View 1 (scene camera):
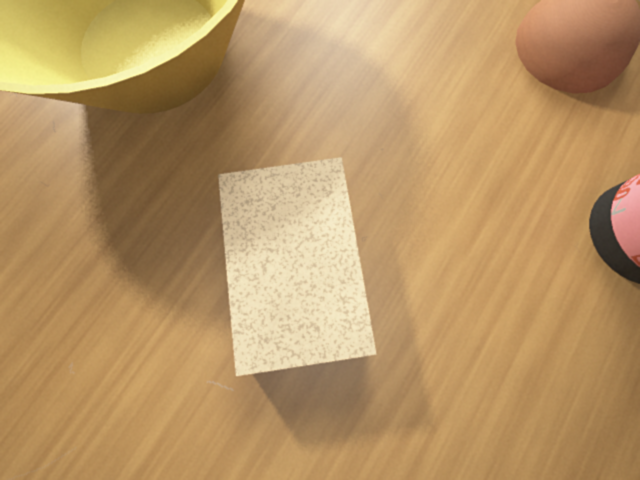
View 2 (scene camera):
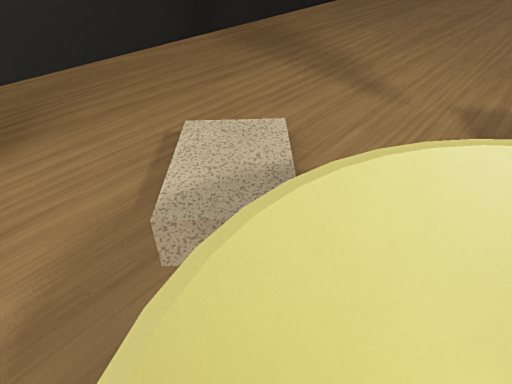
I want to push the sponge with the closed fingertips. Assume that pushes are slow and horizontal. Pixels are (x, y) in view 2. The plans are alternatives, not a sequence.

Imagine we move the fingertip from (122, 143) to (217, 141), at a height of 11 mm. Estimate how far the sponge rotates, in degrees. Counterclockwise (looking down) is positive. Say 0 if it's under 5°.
-22

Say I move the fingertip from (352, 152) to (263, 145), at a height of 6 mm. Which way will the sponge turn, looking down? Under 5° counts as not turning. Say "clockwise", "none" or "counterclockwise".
counterclockwise

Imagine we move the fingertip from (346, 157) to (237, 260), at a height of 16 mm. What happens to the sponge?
It slides, and turns clockwise by about 25° (seen from above).

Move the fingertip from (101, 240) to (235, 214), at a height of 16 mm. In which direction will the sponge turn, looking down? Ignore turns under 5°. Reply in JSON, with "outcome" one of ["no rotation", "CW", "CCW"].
{"outcome": "CCW"}

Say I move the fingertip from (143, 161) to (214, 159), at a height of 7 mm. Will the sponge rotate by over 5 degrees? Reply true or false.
true
